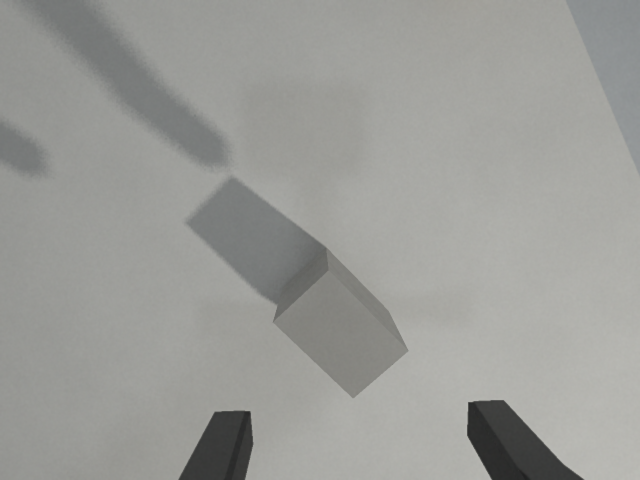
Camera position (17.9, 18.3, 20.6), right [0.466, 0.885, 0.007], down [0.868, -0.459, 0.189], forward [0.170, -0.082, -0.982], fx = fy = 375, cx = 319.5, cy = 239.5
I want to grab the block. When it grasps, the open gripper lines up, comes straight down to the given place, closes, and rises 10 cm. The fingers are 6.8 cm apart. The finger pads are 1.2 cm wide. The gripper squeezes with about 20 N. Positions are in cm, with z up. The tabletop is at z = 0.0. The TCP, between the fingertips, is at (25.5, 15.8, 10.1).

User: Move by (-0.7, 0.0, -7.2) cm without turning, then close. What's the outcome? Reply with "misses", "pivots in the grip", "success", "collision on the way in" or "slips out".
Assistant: success

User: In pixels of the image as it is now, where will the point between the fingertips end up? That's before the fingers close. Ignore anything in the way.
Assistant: (337, 315)

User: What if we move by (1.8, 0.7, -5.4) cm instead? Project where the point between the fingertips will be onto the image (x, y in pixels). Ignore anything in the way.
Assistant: (376, 369)

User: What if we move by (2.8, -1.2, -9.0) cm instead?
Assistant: (344, 364)

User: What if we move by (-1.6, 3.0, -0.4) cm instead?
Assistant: (421, 332)

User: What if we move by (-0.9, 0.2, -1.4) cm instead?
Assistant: (349, 374)

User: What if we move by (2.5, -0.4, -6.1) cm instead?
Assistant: (361, 383)

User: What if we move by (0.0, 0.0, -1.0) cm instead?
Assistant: (356, 404)
